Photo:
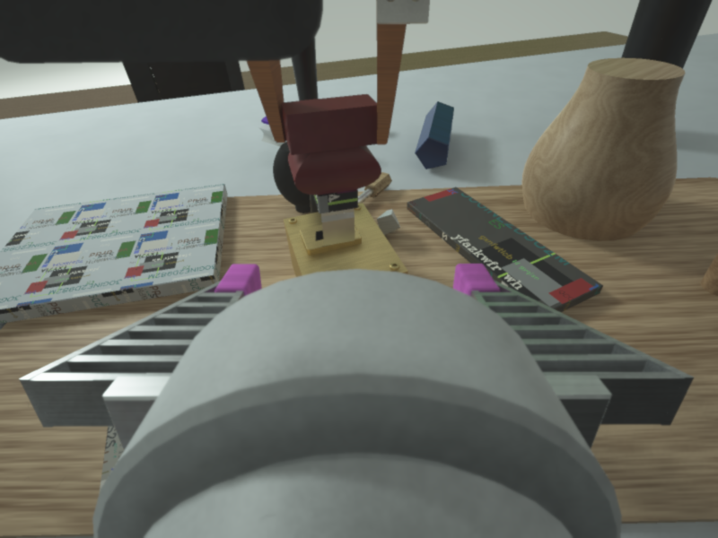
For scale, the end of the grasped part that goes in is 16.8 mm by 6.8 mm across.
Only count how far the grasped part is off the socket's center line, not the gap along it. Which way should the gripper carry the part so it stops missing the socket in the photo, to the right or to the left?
It should carry it to the left.

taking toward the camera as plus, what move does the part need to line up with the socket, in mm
-20.6 mm

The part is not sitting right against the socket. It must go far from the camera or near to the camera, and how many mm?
Far from the camera, by 20.6 mm.

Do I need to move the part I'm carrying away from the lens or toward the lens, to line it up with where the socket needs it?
I need to move it away from the lens.
